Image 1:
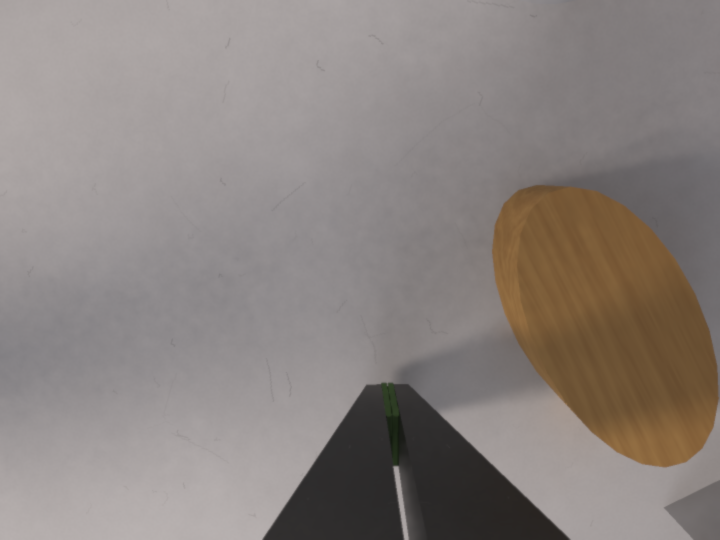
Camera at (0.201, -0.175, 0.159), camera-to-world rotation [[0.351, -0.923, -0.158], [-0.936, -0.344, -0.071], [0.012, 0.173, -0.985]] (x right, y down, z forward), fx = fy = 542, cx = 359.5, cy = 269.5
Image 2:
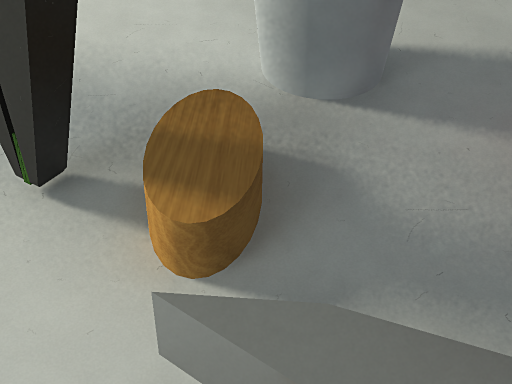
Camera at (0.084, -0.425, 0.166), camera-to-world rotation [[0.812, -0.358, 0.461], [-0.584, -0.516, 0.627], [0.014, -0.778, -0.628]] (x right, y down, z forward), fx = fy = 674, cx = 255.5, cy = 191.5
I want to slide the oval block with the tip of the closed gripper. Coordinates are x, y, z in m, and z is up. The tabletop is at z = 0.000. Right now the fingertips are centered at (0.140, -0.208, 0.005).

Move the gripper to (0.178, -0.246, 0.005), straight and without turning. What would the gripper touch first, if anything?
The oval block

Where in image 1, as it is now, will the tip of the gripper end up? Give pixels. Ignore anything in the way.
(552, 332)

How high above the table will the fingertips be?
0.005 m
